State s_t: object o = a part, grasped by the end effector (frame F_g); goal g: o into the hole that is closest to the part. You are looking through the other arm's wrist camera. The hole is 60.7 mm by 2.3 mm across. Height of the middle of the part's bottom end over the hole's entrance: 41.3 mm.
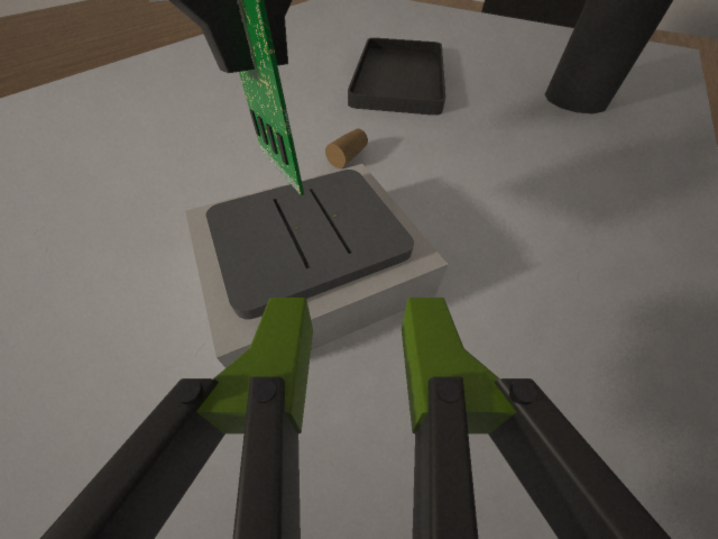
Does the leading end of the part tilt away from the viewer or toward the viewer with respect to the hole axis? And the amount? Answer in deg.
11 degrees toward
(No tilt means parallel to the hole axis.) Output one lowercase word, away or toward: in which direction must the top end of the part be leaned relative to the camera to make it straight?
toward
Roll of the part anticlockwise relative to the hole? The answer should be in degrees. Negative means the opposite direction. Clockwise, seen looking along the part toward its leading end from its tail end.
3
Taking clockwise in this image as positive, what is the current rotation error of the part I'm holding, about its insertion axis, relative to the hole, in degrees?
-3°
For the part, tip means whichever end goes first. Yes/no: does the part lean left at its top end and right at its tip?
yes
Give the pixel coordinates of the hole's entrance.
[289, 230]
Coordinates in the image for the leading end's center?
[279, 169]
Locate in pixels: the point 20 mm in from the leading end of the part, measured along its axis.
[268, 123]
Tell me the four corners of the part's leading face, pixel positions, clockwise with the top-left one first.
[261, 150], [264, 150], [303, 193], [299, 194]
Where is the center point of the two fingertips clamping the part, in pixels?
[253, 67]
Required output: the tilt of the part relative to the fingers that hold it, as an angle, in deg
3
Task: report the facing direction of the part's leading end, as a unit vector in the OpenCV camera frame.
[0.07, 0.74, 0.66]
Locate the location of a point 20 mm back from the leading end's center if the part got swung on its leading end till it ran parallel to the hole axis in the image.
[270, 126]
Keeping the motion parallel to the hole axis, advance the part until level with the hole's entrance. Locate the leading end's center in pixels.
[293, 233]
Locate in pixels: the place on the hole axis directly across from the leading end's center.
[275, 166]
